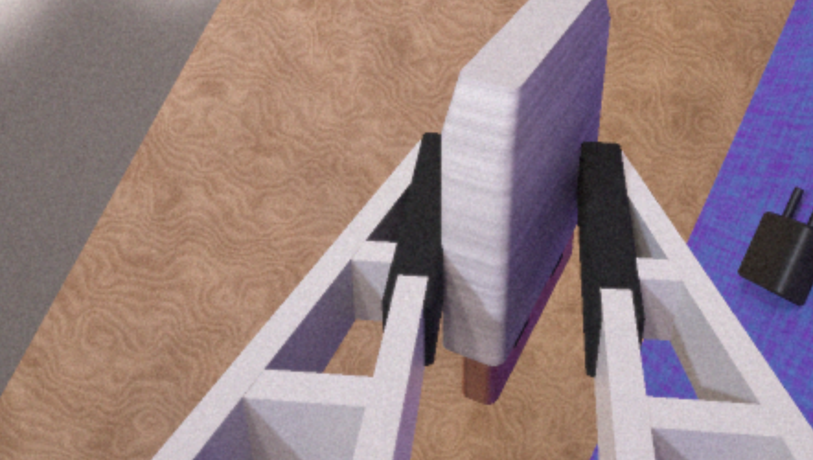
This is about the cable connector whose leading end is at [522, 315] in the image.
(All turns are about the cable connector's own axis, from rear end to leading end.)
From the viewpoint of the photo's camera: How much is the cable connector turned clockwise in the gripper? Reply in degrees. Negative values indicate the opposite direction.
+20

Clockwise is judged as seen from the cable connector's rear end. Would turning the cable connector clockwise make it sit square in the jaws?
No

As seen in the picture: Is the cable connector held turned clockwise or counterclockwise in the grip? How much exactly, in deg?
Clockwise, 20°
